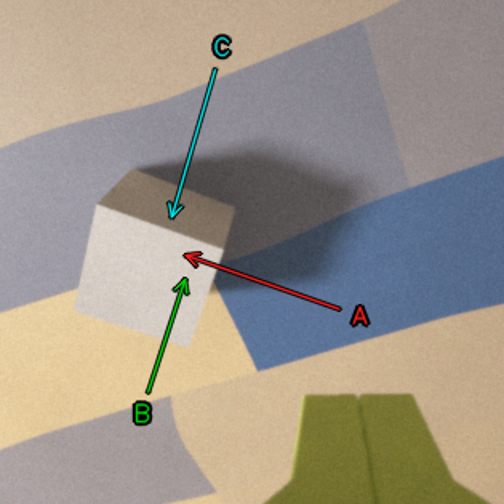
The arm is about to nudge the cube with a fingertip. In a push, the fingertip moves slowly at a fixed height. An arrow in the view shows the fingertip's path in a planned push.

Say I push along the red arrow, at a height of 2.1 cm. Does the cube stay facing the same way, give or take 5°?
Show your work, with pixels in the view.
The push goes from (339, 309) to (186, 255).
In the view, it goes mostly left.
The center of mass is at (159, 256). Projected to the push's height, it's at (156, 262).
The push's line passes above the center of mass.
Pushing left, above the center of mass, turns it counterclockwise.
Answer: No
